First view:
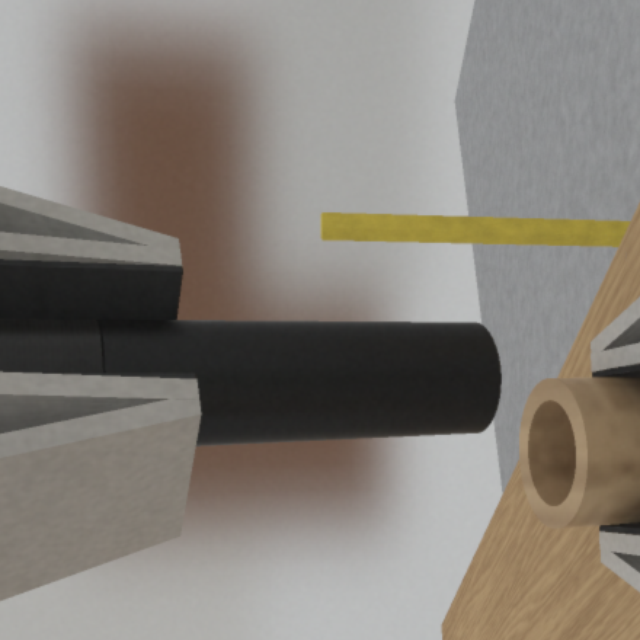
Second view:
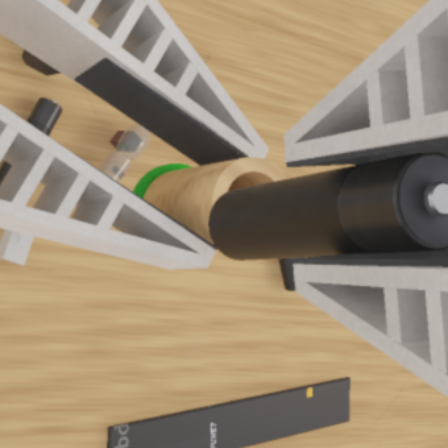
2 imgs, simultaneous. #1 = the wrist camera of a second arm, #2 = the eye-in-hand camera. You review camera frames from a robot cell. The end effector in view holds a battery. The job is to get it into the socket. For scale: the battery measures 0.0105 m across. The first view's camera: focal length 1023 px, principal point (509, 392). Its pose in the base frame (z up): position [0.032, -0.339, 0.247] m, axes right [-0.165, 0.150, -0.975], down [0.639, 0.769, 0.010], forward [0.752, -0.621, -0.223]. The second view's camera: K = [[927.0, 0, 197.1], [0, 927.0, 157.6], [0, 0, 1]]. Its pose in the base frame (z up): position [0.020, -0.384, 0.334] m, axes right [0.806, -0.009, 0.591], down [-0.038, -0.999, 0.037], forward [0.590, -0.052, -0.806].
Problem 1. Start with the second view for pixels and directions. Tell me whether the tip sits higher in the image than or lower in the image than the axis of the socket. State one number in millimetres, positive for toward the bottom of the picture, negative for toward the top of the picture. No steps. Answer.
3

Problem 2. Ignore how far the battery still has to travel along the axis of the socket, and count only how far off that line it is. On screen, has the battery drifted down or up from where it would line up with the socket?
Down

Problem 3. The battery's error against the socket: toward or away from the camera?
Toward

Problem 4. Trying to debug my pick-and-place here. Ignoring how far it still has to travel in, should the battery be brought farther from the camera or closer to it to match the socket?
Farther

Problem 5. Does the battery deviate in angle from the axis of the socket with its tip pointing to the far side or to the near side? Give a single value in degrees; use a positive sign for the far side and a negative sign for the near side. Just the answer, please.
1
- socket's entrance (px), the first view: (550, 453)
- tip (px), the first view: (479, 377)
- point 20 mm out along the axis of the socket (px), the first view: (363, 461)
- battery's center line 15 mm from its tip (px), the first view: (325, 380)
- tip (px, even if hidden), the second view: (239, 224)
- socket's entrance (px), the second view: (254, 205)
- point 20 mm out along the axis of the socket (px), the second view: (326, 198)
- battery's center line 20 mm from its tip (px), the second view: (312, 215)
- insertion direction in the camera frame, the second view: [-0.45, 0.09, 0.89]
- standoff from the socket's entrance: 10 mm
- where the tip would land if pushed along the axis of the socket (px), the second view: (207, 226)
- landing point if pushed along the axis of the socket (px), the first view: (573, 377)
